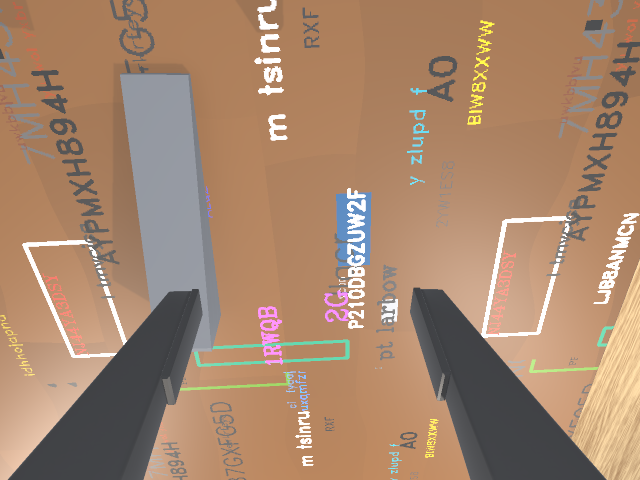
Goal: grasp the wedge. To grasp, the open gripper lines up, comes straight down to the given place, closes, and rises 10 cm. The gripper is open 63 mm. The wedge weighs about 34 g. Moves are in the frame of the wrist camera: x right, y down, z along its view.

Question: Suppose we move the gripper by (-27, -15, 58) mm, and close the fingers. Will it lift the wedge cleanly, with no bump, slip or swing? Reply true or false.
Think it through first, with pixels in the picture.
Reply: Open fingertips: (173, 247) and (321, 246)
Their height above the table: 6 mm
Way in: a finger hits the wedge at (164, 270).
Answer: false
